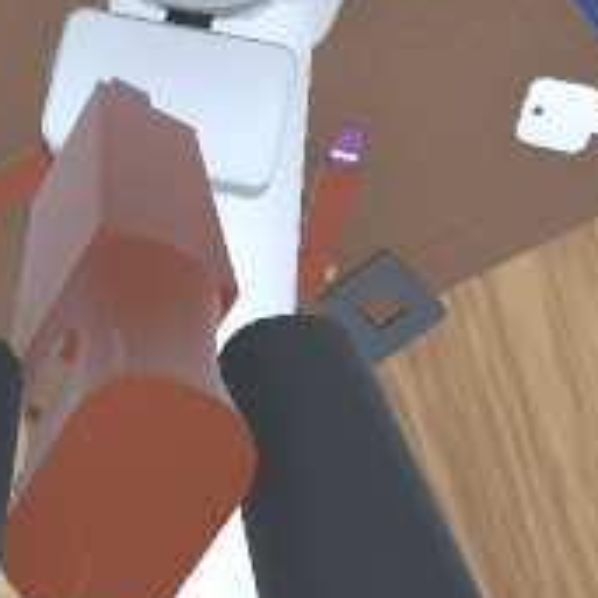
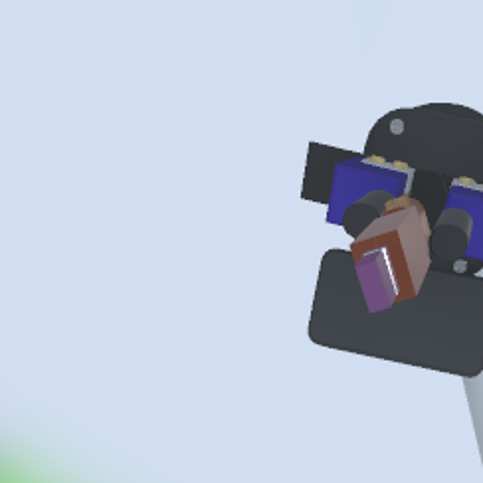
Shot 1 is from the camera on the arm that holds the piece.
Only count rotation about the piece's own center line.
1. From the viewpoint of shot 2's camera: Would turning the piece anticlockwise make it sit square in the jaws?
no
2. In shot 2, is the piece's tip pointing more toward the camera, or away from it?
toward
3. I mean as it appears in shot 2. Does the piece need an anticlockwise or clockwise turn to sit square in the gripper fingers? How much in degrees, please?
30.1 deg clockwise
